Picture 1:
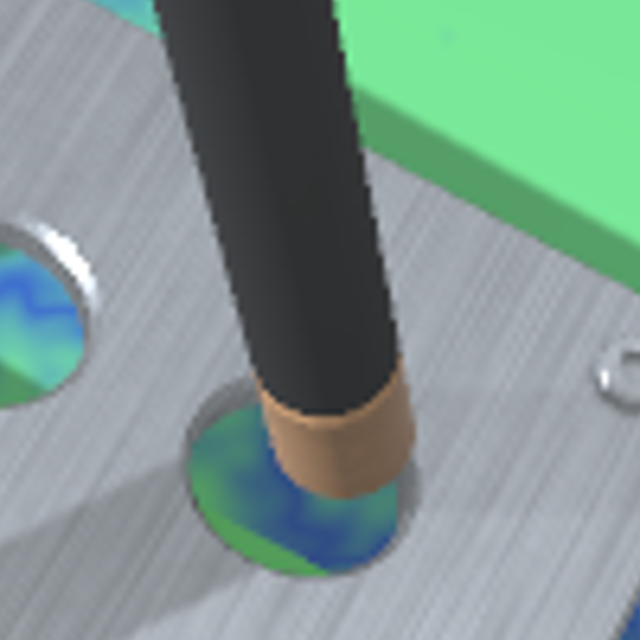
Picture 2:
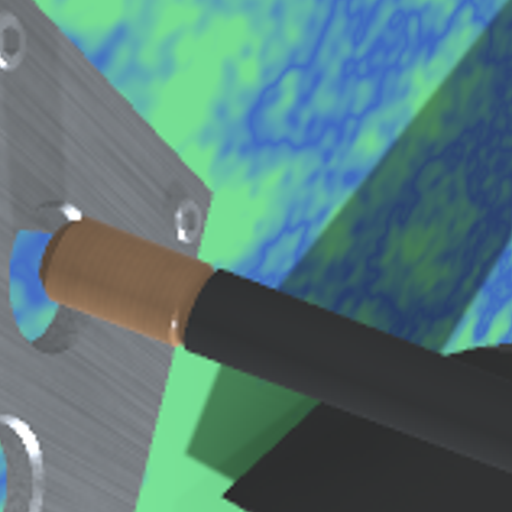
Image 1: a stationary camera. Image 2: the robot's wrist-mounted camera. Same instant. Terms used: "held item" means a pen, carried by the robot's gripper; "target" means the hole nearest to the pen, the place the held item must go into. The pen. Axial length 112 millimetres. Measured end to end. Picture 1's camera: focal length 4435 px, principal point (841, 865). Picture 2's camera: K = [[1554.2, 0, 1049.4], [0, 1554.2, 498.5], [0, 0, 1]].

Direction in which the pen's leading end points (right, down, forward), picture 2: [-0.90, -0.36, -0.25]
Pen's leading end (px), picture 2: (57, 253)
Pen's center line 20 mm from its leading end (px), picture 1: (306, 269)
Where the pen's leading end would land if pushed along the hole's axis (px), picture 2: (43, 251)
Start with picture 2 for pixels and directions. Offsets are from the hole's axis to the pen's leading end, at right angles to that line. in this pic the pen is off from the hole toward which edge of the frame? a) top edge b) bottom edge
a
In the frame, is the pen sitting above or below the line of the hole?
Above
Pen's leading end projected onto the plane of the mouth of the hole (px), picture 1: (341, 450)
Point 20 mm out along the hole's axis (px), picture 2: (314, 304)
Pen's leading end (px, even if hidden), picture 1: (345, 440)
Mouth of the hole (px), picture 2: (55, 277)
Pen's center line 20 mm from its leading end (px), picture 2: (317, 352)
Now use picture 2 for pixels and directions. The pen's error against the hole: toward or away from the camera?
Toward
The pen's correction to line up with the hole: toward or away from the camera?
Away
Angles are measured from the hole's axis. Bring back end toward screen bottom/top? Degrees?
Toward screen top, 16.9°
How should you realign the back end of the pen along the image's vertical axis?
Tilt it up
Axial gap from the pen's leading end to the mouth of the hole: 1.0 mm
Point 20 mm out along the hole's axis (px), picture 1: (391, 256)
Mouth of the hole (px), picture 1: (301, 473)
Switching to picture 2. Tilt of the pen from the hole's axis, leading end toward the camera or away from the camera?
Toward
